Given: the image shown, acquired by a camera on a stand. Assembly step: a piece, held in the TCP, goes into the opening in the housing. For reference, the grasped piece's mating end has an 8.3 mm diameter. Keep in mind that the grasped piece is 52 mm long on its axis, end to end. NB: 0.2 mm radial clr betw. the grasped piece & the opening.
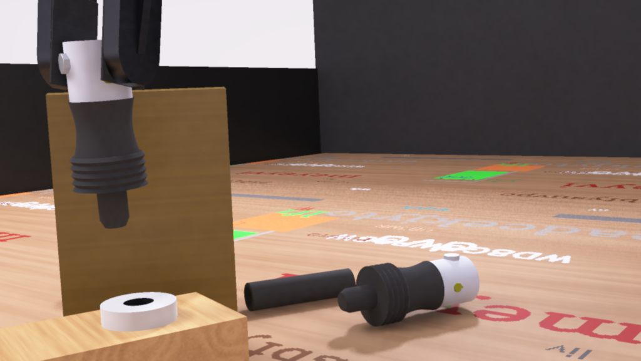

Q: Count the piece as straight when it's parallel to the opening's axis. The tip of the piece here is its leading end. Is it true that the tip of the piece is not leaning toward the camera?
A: Yes
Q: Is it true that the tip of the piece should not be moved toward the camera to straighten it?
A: No
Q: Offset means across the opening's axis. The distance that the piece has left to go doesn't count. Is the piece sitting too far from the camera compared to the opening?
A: Yes
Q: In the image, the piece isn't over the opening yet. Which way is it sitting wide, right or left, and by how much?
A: Left, 5.0 mm
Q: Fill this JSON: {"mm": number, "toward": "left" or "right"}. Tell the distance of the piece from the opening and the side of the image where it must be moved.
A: {"mm": 5.0, "toward": "right"}
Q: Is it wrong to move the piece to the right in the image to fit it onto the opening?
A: No
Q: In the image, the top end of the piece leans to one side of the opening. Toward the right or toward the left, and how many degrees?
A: Toward the left, 2°
